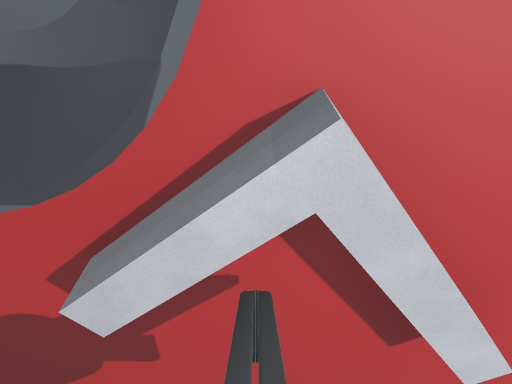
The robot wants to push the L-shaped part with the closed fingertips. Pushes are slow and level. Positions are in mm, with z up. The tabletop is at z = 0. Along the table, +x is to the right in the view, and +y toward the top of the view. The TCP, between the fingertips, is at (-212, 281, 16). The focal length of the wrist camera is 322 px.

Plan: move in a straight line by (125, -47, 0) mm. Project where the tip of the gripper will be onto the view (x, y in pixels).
(494, 354)

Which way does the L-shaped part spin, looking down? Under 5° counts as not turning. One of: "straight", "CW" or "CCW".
CCW
